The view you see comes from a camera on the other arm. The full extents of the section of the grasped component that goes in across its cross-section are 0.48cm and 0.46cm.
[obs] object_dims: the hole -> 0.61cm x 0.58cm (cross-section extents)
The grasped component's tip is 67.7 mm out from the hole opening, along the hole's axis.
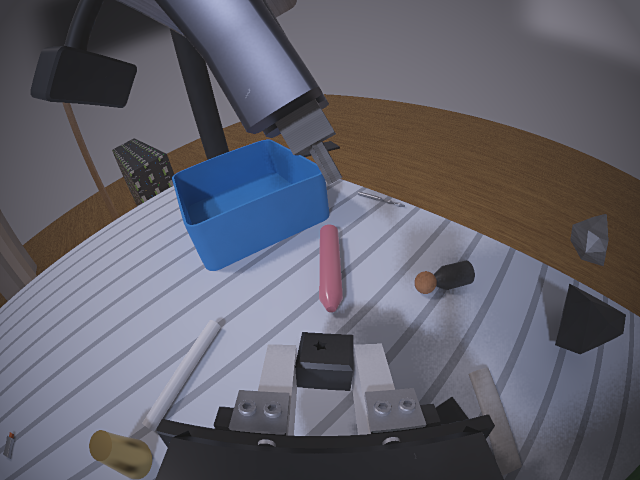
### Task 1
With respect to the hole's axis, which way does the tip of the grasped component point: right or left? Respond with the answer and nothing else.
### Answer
Right
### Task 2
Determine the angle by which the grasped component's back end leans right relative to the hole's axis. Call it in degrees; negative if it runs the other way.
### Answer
-29
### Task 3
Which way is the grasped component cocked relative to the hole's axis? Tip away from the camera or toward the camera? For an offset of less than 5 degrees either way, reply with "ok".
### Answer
Toward
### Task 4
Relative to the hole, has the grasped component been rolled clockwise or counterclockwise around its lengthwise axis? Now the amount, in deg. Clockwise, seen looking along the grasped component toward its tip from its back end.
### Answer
Hard to tell from this view: somewhere between 16 degrees clockwise and 12 degrees counterclockwise. A closer look or another angle would help.
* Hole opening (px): (320, 345)
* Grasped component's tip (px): (336, 181)
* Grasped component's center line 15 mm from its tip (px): (310, 136)
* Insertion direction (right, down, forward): [0.01, 0.89, 0.46]
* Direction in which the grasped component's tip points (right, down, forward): [0.48, 0.86, 0.18]
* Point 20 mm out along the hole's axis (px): (320, 309)
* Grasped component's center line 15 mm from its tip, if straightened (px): (336, 128)
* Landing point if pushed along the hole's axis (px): (332, 347)
